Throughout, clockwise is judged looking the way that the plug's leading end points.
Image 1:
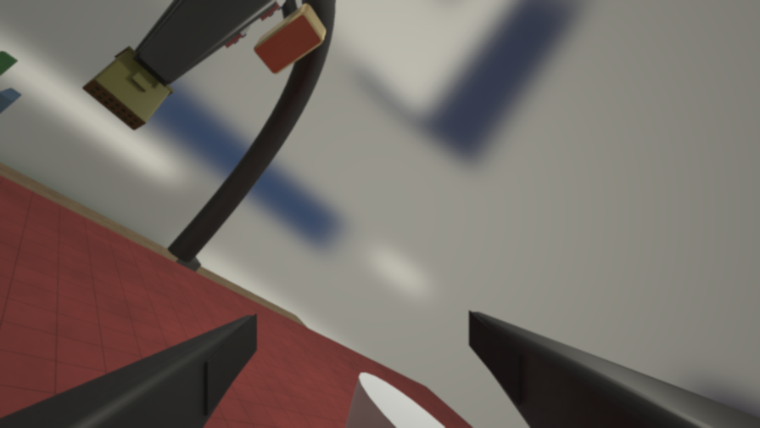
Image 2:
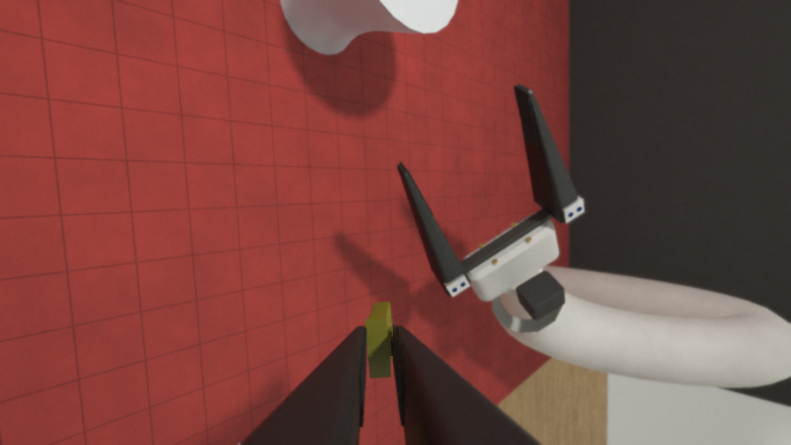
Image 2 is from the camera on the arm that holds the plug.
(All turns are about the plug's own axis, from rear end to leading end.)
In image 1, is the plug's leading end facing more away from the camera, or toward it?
toward
